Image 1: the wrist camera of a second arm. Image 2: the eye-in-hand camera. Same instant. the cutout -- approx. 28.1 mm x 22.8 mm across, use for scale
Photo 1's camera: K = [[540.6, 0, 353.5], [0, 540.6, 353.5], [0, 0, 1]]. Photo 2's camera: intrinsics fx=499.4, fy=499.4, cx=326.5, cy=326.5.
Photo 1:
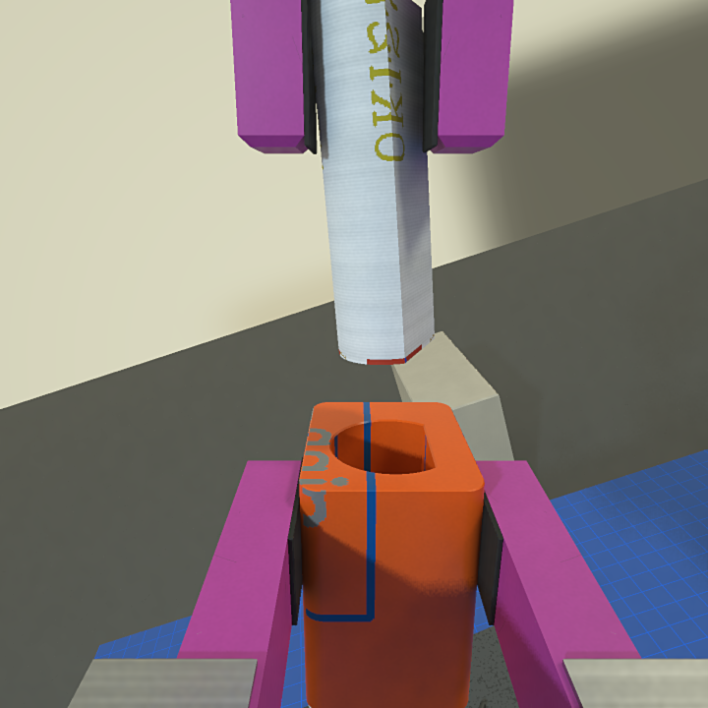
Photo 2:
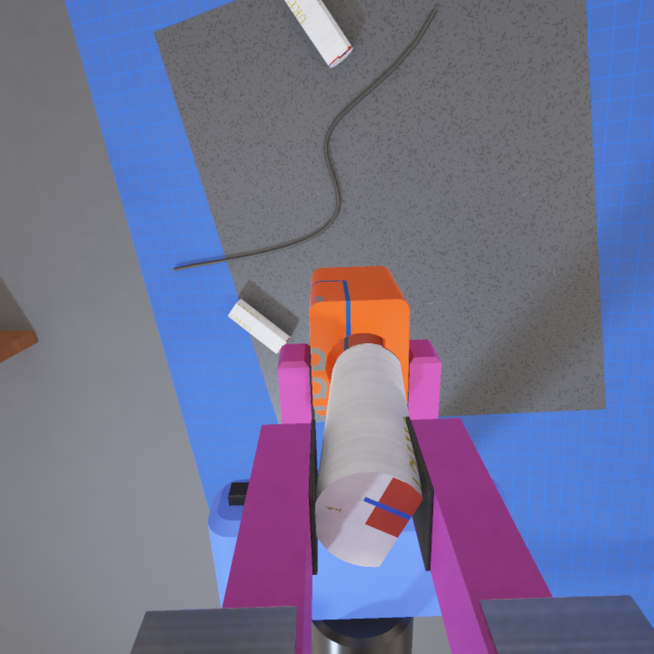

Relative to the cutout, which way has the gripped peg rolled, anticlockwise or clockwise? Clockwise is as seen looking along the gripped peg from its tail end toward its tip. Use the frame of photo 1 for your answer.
Clockwise

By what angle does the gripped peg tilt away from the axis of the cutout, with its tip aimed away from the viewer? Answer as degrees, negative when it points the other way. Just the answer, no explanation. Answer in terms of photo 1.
0

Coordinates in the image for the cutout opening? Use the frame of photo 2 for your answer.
(362, 367)

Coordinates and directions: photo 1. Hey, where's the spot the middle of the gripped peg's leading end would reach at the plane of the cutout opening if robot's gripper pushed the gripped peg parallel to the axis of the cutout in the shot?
(390, 433)

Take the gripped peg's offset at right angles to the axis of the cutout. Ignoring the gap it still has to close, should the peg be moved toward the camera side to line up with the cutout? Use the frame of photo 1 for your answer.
Yes

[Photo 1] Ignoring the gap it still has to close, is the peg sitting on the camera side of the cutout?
No

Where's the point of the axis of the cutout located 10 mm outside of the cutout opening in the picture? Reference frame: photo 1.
(392, 403)

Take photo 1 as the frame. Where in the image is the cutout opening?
(391, 443)

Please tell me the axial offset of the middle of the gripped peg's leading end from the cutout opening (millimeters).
21 mm

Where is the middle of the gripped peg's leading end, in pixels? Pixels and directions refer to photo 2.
(367, 376)

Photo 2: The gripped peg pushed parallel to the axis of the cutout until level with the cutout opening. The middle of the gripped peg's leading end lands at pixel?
(363, 352)

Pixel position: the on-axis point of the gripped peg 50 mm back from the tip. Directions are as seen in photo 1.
(377, 115)

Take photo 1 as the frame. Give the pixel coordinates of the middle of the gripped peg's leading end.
(392, 348)

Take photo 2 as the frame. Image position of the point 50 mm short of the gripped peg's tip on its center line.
(369, 463)

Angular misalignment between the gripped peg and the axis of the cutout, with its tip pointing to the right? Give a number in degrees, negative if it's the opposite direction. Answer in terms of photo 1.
5

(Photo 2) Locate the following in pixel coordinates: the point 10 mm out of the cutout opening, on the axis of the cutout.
(364, 378)
